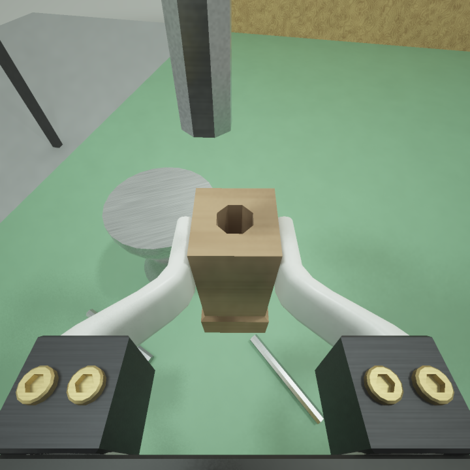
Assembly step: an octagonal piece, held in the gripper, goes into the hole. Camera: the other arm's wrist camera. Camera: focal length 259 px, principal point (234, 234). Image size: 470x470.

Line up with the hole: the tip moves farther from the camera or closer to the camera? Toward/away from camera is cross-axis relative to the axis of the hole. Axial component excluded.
farther
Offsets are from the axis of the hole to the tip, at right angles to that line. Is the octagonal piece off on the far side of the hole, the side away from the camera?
No
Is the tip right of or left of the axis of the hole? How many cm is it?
0.49 cm left
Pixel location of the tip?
(207, 125)
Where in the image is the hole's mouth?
(235, 218)
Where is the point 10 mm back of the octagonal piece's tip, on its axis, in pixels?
(202, 58)
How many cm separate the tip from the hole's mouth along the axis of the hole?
2.69 cm
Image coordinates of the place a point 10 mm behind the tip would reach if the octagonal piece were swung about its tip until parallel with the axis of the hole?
(201, 60)
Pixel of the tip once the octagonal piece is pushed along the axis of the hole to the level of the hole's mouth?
(216, 221)
